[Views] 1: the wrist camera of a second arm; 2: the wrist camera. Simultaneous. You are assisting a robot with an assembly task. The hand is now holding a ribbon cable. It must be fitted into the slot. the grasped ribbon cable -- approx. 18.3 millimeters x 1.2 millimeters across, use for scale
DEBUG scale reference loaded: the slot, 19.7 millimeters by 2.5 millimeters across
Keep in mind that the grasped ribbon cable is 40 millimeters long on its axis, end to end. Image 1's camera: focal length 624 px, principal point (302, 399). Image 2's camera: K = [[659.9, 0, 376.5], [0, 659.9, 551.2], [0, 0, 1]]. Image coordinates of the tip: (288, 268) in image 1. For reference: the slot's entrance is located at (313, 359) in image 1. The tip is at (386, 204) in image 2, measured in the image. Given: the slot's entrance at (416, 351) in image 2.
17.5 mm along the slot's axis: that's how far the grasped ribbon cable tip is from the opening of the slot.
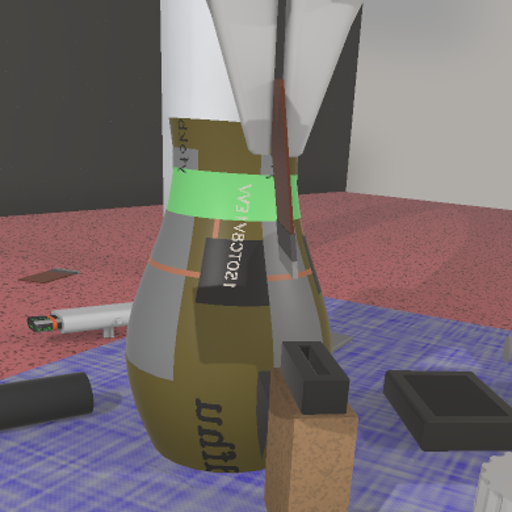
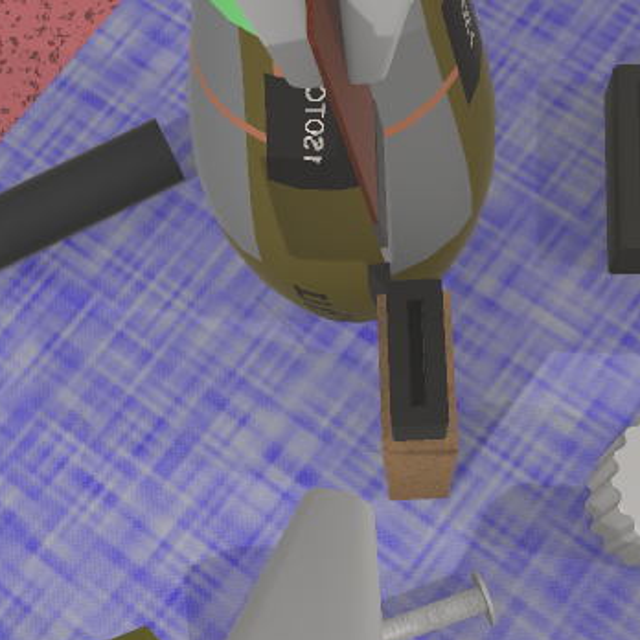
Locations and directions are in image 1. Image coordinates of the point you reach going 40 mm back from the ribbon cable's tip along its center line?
(274, 81)

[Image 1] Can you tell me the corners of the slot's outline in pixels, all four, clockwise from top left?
(299, 345), (309, 345), (329, 374), (317, 374)

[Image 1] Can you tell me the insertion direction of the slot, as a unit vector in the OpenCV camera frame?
[-0.07, 0.92, 0.38]

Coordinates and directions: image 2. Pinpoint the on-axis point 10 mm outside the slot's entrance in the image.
(417, 323)

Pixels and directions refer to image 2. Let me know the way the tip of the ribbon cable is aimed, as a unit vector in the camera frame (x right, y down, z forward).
[0.20, 0.09, 0.98]

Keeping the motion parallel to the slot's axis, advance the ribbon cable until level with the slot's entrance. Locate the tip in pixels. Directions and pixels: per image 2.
(390, 270)

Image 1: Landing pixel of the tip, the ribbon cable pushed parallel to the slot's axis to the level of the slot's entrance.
(284, 338)

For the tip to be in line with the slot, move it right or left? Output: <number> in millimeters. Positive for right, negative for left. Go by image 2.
+4.2

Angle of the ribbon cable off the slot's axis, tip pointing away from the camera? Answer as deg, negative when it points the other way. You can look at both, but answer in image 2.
+3

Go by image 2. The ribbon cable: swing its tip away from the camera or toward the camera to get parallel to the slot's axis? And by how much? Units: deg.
toward, 3 deg

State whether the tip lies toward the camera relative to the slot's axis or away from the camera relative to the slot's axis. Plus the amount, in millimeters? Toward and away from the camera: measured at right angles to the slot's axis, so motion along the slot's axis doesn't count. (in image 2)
away, 15.6 mm

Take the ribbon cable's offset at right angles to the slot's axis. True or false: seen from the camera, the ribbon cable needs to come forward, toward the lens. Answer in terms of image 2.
True

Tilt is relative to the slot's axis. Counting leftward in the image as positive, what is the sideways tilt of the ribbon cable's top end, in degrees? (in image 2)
8°

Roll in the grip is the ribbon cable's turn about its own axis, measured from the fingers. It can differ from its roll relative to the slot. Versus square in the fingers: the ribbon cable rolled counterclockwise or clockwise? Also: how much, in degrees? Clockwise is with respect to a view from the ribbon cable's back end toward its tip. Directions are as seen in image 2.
0 deg

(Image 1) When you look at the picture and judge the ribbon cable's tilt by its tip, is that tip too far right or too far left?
The tip is too far right.

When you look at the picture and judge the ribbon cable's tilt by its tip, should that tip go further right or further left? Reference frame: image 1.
The tip should go further left.
